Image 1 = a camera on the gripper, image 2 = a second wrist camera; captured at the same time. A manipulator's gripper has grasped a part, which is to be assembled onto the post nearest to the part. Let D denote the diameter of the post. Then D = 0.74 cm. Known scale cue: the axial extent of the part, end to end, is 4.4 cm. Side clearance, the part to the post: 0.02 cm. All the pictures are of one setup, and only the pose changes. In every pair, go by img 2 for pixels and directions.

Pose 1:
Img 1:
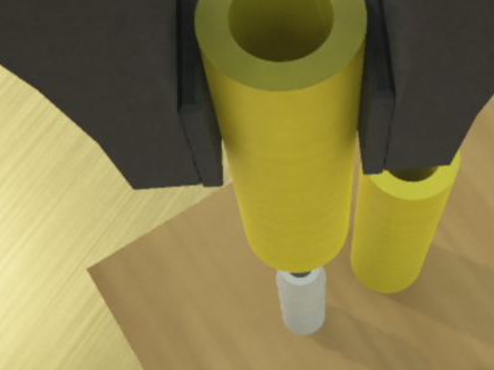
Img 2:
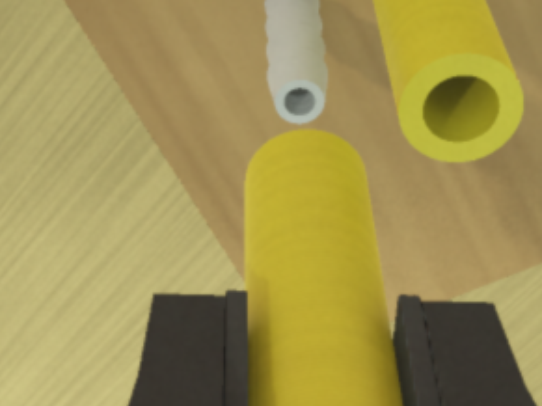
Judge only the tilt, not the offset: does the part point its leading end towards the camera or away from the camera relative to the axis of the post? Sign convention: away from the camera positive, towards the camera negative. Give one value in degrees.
0
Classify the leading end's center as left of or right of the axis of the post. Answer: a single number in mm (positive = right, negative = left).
0
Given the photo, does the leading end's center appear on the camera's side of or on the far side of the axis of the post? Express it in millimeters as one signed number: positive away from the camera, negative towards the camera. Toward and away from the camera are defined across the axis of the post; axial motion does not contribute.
0
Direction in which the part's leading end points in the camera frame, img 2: [0.01, -0.52, 0.85]

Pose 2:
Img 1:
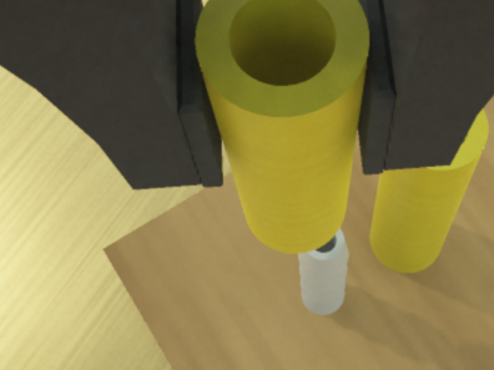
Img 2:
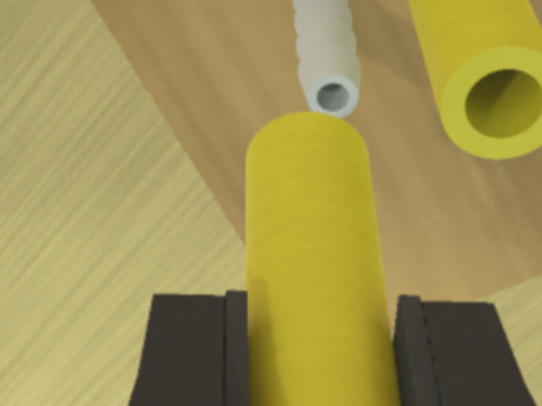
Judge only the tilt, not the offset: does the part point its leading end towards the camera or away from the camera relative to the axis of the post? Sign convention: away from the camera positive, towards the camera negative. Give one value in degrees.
-5
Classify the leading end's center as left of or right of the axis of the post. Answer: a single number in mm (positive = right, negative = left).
-3
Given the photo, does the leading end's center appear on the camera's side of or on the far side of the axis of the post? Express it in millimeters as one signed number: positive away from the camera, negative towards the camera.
-1
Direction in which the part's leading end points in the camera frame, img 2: [0.01, -0.60, 0.80]
